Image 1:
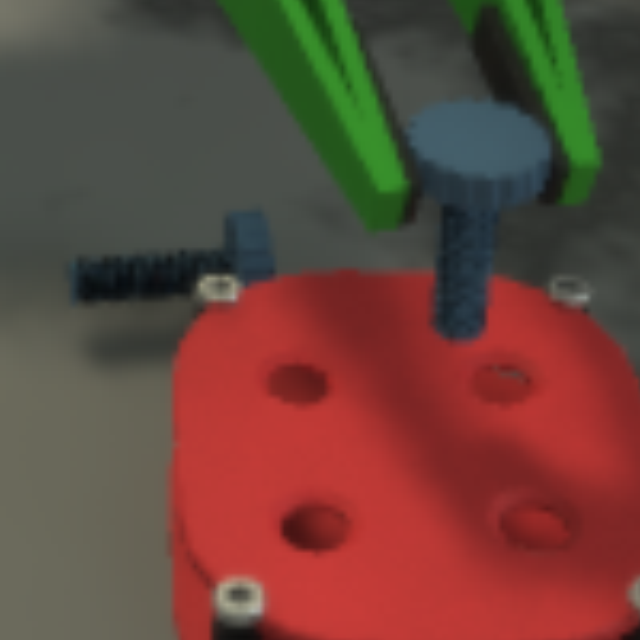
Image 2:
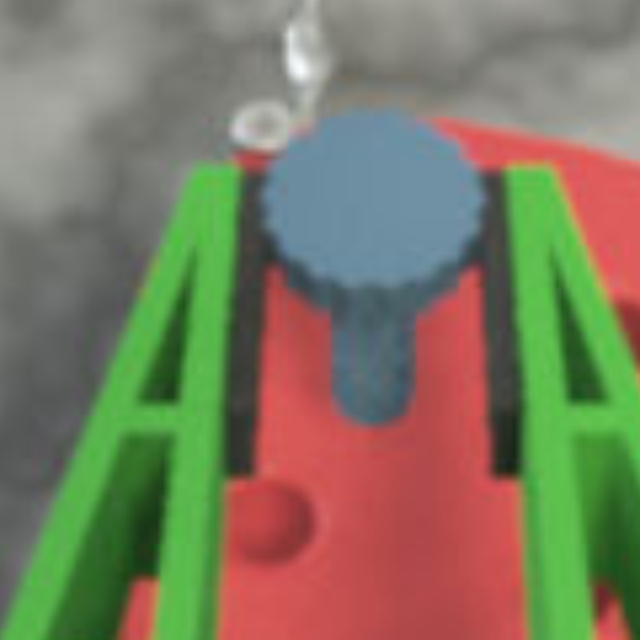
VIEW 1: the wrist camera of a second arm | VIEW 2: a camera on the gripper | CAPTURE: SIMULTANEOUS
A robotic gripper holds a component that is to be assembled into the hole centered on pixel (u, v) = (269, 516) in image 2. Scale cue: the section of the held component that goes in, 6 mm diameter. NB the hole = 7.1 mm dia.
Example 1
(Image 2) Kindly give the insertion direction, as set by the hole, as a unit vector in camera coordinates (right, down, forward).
[0.00, 0.67, 0.74]

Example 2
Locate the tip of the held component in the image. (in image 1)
[457, 326]

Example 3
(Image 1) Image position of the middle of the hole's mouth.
[502, 377]

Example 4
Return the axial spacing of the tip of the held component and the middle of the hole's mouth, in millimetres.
11.0

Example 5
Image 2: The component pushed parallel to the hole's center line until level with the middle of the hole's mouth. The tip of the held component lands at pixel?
[373, 474]

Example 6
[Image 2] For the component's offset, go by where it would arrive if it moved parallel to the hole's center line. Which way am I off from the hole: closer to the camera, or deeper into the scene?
Deeper into the scene.

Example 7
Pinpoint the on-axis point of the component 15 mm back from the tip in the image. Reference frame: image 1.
[470, 207]

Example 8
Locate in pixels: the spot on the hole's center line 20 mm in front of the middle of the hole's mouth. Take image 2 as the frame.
[259, 367]

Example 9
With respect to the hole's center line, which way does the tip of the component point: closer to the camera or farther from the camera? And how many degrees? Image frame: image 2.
0°

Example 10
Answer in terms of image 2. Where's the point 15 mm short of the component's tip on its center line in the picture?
[372, 272]

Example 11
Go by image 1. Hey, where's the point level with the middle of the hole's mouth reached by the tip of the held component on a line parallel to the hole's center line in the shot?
[448, 408]

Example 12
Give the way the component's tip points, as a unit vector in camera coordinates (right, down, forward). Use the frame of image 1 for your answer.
[-0.05, 0.88, 0.48]

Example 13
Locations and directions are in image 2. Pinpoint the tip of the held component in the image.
[373, 394]

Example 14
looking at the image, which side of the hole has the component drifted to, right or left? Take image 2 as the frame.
right

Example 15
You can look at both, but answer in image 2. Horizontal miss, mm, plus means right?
7.8 mm

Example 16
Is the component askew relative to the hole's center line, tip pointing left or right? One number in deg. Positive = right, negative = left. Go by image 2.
0

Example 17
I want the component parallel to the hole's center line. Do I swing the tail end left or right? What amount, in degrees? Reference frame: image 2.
0°
